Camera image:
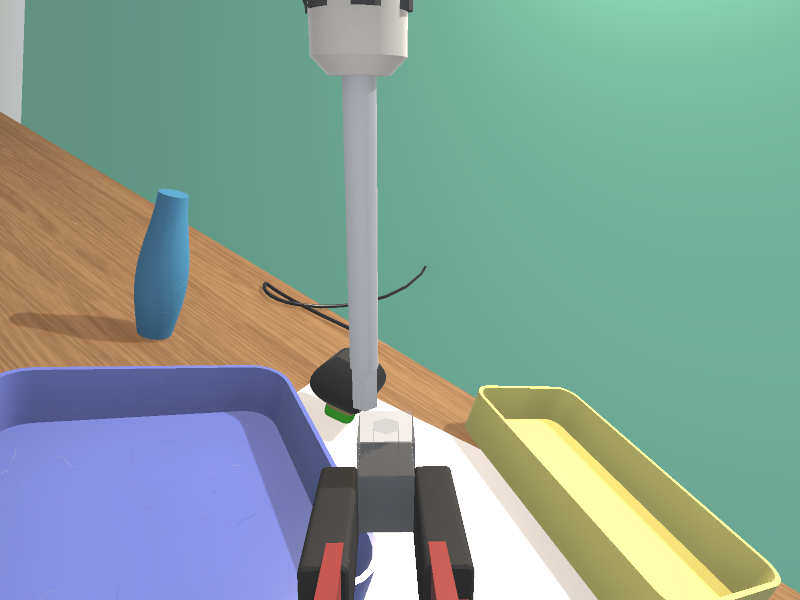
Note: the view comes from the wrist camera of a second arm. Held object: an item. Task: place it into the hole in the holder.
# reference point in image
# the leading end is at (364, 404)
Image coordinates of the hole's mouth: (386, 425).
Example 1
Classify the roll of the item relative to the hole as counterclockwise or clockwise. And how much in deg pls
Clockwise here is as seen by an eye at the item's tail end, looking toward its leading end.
4° counterclockwise

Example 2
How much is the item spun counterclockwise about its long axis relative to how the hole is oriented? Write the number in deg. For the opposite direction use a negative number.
+4

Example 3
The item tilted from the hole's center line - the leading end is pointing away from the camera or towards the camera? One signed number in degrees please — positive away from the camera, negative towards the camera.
+3

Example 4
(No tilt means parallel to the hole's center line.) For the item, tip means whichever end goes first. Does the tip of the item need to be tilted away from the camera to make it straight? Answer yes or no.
no

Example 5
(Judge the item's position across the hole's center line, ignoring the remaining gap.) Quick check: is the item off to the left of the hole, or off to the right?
It's off to the left.

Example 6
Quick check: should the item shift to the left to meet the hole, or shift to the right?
It should shift to the right.

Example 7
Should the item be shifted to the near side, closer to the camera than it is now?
Yes

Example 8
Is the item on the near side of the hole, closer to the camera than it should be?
No

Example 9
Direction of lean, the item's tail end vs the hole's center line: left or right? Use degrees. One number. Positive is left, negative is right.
0

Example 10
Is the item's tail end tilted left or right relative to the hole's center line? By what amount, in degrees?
0°
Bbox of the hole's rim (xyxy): [372, 418, 399, 433]
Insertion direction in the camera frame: [-0.01, 0.95, 0.32]
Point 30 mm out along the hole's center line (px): (385, 300)
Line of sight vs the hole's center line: 58°
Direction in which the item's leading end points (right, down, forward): [-0.01, 0.93, 0.37]

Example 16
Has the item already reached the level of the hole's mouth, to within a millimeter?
No
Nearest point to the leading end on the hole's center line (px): (385, 409)
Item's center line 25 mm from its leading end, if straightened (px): (363, 300)
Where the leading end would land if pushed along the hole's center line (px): (365, 421)
